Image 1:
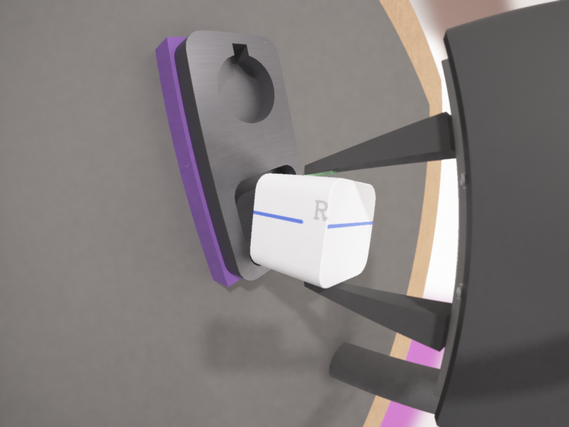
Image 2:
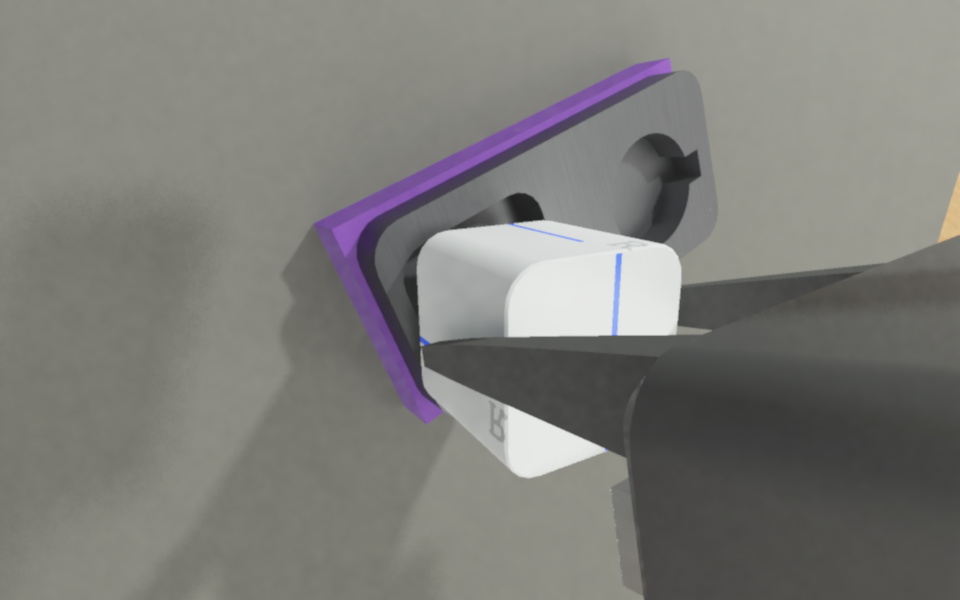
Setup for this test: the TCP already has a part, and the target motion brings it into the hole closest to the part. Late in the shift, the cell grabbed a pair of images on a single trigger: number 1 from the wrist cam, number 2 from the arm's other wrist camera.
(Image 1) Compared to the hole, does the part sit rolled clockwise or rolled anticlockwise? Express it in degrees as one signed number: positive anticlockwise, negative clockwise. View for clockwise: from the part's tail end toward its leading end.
-21

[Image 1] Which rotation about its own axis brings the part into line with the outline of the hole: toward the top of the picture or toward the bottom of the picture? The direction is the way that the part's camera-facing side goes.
down

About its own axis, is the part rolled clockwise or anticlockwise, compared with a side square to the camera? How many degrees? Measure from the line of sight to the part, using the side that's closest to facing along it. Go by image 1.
9 degrees anticlockwise

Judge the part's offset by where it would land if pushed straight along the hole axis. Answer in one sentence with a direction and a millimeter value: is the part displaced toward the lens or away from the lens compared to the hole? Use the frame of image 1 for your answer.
It is displaced 3.2 mm away from the lens.

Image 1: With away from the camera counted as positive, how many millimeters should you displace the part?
-3.2 mm

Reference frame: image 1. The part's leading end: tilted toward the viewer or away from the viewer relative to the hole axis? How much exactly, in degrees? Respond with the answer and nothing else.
2 degrees toward

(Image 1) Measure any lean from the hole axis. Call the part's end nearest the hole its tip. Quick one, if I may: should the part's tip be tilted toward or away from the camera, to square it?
Away
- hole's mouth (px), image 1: (274, 213)
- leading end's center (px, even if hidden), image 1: (283, 218)
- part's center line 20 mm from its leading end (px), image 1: (311, 224)
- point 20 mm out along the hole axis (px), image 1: (301, 216)
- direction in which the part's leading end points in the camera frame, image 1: [-0.75, -0.14, 0.65]
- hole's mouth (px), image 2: (495, 295)
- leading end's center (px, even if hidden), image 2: (496, 309)
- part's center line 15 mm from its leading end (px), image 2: (525, 323)
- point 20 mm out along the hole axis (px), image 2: (537, 309)
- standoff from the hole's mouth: 4.6 mm
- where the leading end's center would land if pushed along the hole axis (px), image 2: (488, 306)
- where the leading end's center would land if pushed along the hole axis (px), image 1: (278, 218)
